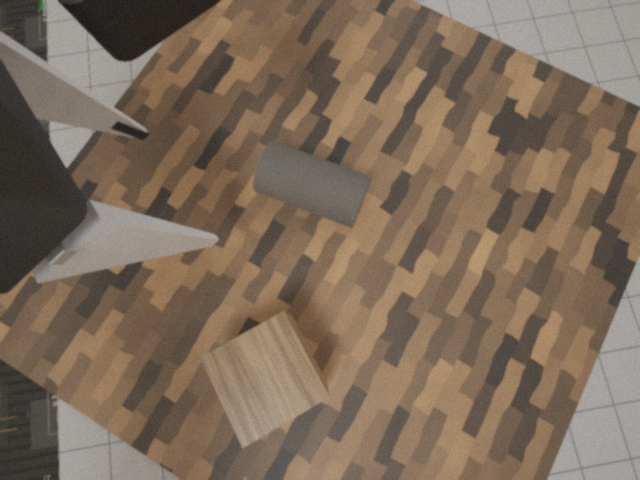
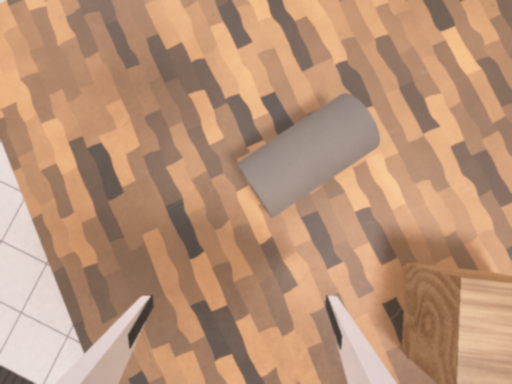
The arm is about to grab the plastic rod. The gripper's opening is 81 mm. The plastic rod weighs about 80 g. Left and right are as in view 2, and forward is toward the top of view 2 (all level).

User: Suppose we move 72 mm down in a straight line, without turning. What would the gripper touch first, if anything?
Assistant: The table
